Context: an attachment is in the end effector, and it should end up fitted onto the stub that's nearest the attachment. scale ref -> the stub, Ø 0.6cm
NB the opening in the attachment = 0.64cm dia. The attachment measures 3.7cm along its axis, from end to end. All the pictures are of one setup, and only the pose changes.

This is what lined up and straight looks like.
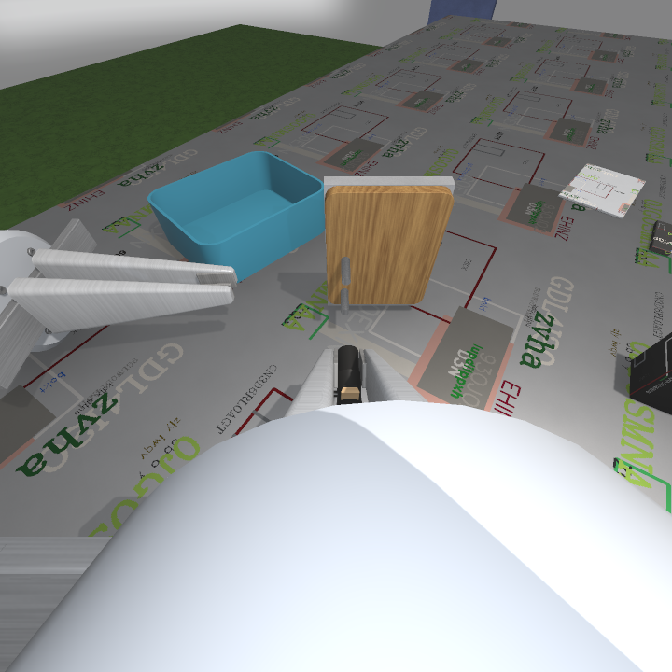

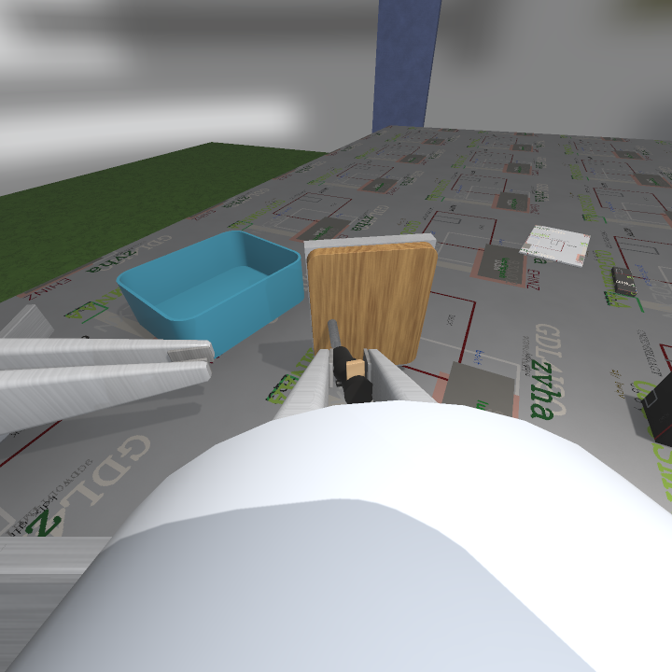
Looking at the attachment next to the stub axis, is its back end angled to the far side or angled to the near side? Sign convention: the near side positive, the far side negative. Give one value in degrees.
14.1

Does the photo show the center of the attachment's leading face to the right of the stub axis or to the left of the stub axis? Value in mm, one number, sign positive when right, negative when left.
1

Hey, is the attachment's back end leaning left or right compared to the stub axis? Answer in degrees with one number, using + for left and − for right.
-9.4

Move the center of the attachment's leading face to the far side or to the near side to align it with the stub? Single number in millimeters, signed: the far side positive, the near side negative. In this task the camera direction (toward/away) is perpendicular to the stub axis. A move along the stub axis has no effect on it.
5

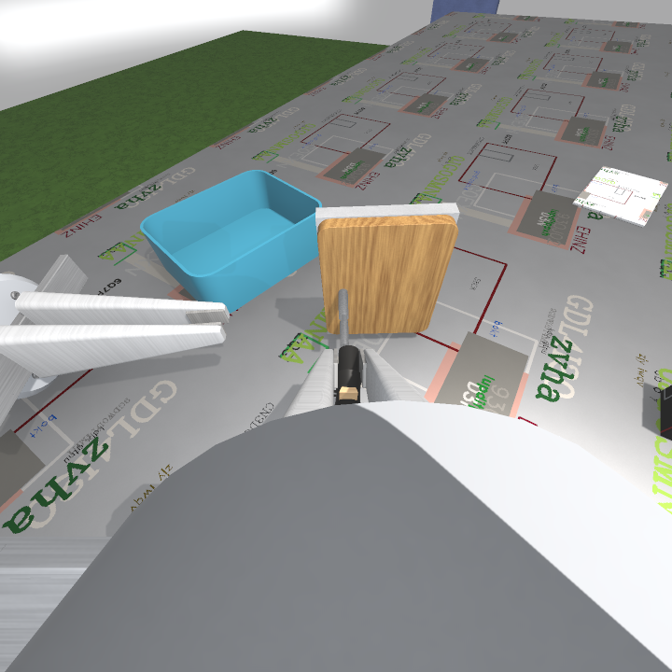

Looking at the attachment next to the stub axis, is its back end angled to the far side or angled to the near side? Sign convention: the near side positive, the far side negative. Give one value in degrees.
0.0

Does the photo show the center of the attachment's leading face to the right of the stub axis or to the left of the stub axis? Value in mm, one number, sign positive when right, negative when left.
3

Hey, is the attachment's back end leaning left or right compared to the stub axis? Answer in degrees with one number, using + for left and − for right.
2.4

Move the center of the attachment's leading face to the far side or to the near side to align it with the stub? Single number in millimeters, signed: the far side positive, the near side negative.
3
